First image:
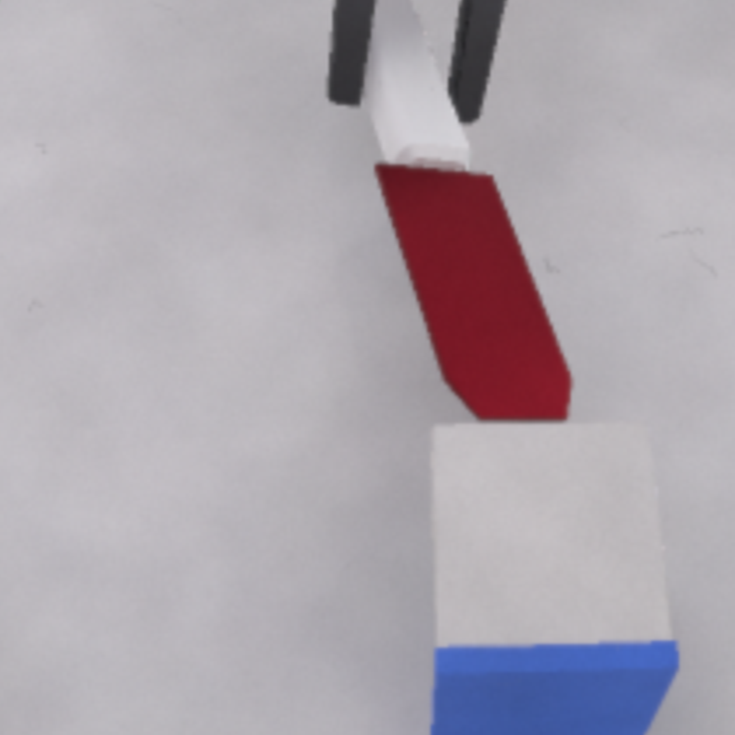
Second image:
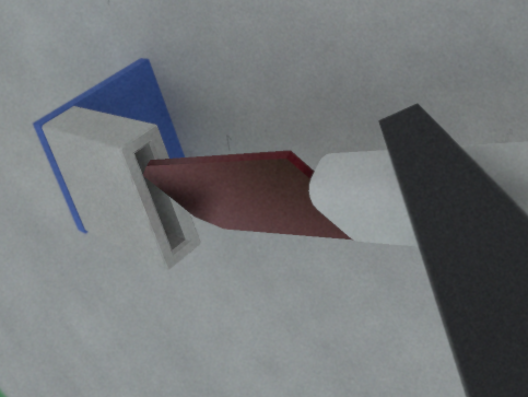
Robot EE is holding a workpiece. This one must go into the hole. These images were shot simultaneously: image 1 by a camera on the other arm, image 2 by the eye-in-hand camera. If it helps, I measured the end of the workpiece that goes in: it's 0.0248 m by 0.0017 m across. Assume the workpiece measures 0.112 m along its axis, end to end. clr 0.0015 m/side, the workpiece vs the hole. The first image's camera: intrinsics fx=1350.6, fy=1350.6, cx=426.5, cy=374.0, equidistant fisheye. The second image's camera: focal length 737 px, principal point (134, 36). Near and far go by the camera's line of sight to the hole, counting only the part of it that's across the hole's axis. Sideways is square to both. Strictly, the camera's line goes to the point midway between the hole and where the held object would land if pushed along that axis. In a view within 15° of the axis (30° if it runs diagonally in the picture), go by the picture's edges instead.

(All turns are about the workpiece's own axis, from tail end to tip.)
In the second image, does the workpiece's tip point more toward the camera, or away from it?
Away
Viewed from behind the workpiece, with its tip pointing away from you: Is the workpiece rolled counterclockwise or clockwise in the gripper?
Counterclockwise
